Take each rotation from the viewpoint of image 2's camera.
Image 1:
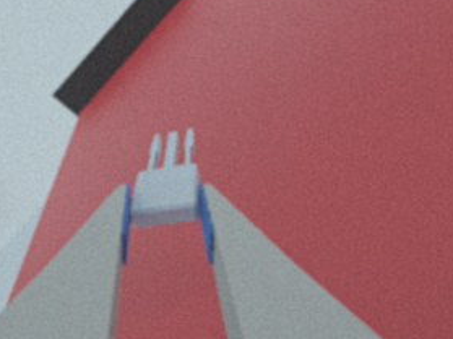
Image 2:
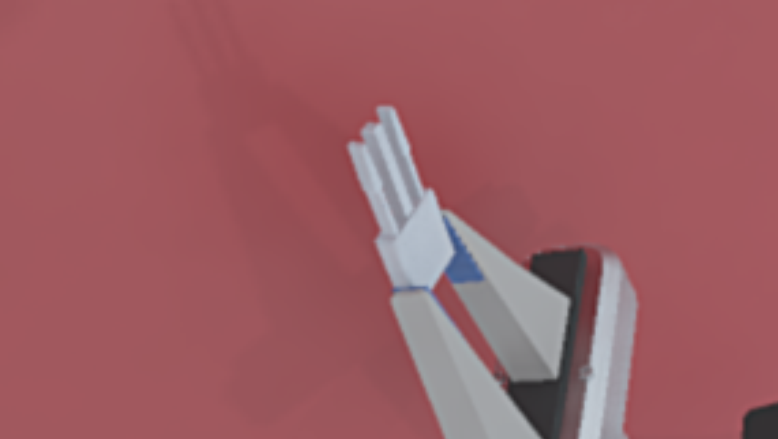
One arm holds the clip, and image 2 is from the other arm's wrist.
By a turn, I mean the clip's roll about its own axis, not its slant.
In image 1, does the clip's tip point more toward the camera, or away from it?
away
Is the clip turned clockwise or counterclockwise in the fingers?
clockwise
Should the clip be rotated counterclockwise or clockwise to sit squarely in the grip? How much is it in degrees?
counterclockwise, 14.0°
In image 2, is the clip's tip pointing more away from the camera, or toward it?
toward
